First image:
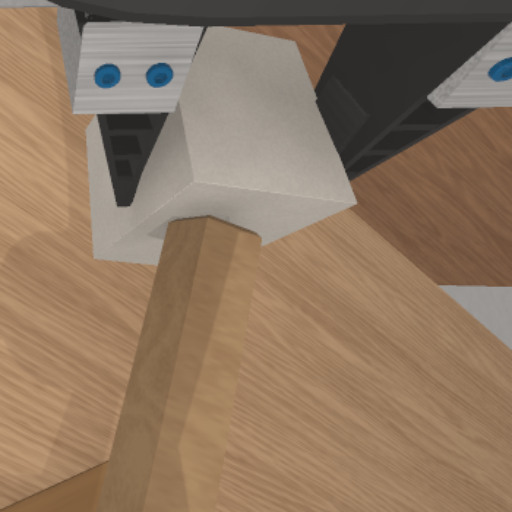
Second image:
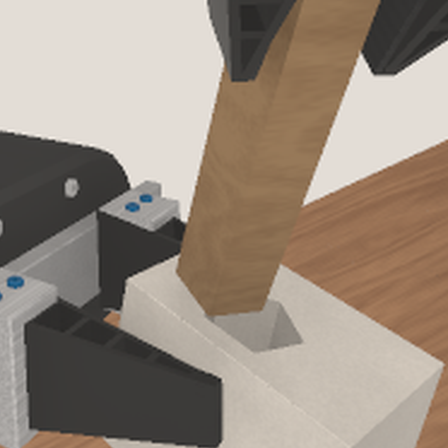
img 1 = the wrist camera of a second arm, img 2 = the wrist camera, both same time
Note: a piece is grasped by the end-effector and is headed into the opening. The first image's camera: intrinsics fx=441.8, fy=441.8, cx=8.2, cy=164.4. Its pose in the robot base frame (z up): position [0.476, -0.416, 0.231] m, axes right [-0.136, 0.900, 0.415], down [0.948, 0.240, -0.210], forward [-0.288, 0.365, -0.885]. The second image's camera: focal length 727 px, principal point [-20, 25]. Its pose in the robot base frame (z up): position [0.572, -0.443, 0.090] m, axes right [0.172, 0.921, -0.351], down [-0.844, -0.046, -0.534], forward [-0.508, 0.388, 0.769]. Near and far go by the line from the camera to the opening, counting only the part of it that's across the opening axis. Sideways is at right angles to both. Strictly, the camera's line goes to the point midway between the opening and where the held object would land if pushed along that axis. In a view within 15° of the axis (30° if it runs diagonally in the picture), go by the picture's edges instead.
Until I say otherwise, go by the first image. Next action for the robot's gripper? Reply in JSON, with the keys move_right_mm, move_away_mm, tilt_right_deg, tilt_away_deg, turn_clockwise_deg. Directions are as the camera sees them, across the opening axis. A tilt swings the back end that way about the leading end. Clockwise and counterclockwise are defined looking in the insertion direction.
{"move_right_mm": -5.2, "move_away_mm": 6.7, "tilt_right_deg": 20, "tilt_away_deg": 0, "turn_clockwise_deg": -12}
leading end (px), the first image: [215, 229]
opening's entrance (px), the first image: [190, 230]
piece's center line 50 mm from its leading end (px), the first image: [161, 488]
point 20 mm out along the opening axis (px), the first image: [206, 318]
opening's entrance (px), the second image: [252, 319]
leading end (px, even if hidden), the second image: [220, 283]
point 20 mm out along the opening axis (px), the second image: [272, 235]
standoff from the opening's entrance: 2.9 mm
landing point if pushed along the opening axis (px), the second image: [218, 295]
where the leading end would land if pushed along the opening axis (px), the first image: [213, 217]
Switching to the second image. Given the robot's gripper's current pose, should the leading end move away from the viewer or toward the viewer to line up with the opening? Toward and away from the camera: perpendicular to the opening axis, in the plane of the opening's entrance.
toward
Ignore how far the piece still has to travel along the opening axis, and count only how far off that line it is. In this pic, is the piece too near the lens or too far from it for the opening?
Too far
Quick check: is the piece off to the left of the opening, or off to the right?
It's off to the left.
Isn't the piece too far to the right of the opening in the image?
No
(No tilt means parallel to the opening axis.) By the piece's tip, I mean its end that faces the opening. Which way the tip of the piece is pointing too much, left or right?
It points too much to the left.
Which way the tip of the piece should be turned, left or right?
It should be turned to the right.
